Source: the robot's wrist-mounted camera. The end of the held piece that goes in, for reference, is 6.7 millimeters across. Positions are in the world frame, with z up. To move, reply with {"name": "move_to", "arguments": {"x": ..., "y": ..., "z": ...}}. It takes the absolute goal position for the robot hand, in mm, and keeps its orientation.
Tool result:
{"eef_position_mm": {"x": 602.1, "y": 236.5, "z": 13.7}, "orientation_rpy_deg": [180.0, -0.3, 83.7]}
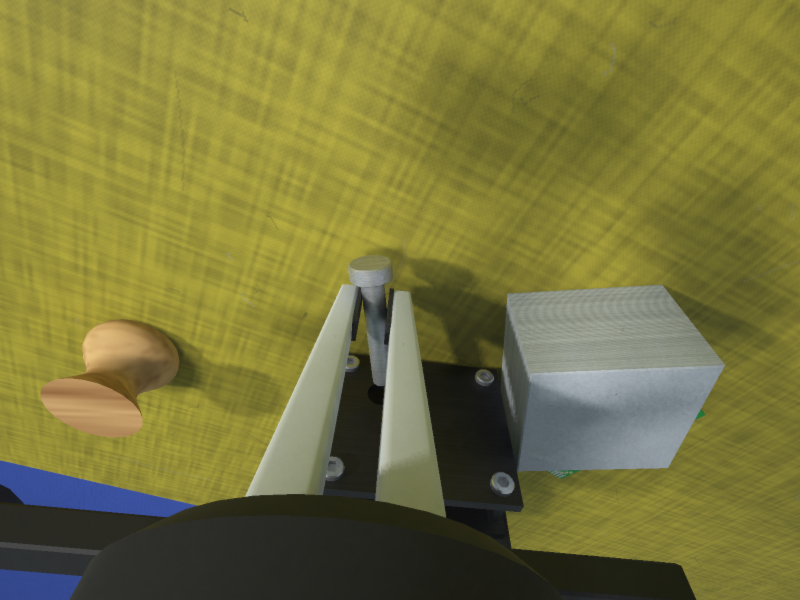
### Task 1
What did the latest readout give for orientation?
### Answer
[180.0, -0.3, 83.7]

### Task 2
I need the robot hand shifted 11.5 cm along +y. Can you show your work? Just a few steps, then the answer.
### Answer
Now at {"x": 602.1, "y": 236.5, "z": 13.7}
Move by {"x": 0.0, "y": 115.0, "z": 0.0}
x: 602.1 + 0.0 = 602.1
y: 236.5 + 115.0 = 351.5
z: 13.7 + 0.0 = 13.7
Final answer: {"name": "move_to", "arguments": {"x": 602.1, "y": 351.5, "z": 13.7}}
